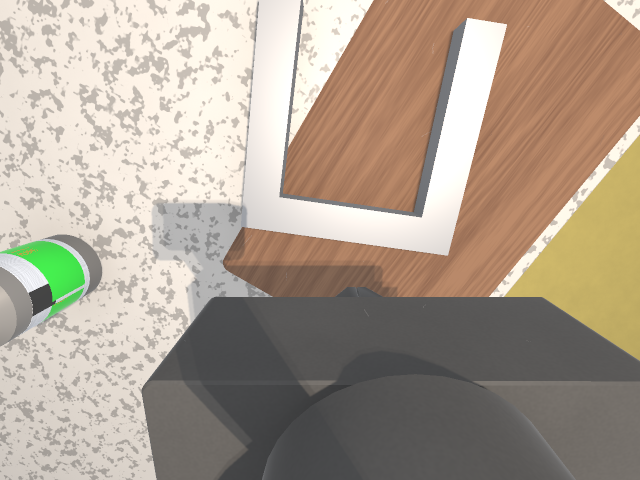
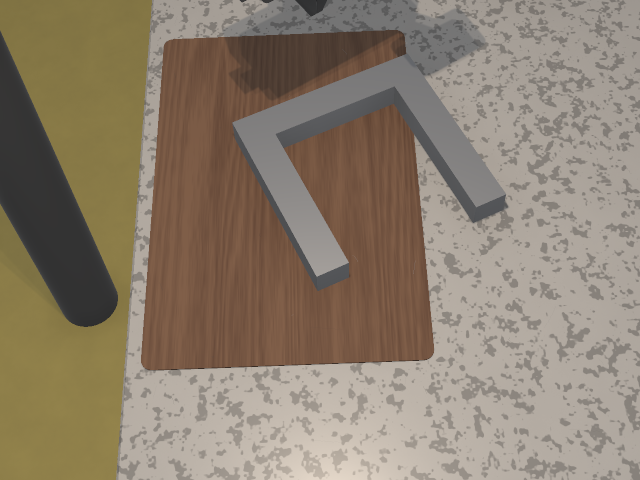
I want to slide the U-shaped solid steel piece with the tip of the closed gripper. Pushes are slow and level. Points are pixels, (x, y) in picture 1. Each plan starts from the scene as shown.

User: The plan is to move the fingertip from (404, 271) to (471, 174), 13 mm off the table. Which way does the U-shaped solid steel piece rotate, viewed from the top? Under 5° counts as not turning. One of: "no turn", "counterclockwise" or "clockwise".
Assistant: counterclockwise

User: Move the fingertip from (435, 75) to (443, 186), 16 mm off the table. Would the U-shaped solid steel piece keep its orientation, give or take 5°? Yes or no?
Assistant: No

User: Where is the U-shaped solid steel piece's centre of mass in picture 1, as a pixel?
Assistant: (357, 157)

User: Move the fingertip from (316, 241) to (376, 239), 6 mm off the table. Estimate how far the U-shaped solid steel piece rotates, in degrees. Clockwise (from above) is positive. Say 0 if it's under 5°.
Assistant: 0

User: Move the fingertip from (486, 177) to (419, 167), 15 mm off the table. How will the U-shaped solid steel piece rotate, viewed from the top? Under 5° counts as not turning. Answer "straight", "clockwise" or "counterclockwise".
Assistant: straight

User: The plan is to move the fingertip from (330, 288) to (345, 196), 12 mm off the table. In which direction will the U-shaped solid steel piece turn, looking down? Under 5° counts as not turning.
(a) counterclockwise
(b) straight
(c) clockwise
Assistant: b

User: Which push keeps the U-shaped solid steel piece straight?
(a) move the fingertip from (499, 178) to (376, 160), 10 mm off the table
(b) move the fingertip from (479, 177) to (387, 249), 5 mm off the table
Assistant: (a)

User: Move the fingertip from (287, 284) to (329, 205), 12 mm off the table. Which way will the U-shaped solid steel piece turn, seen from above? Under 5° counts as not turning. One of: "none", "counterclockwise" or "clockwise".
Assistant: none

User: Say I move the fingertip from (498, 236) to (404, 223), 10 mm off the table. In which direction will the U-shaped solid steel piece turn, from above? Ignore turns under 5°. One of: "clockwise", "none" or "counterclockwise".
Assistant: clockwise

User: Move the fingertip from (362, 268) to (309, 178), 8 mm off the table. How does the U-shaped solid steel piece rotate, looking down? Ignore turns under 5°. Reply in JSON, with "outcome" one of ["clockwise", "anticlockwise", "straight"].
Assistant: {"outcome": "clockwise"}
